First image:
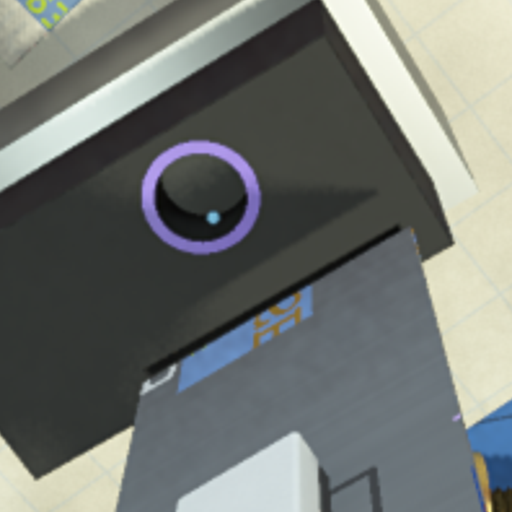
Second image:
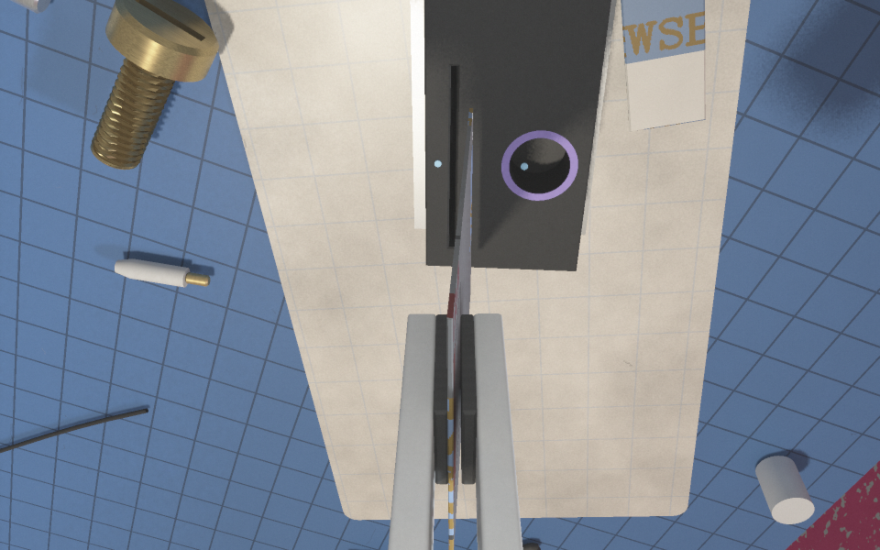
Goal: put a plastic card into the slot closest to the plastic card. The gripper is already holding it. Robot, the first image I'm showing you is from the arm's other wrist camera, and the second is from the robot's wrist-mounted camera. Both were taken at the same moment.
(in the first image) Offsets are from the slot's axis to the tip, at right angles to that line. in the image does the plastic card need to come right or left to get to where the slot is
left

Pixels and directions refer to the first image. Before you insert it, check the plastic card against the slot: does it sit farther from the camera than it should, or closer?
Closer

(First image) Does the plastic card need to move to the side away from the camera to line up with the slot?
Yes
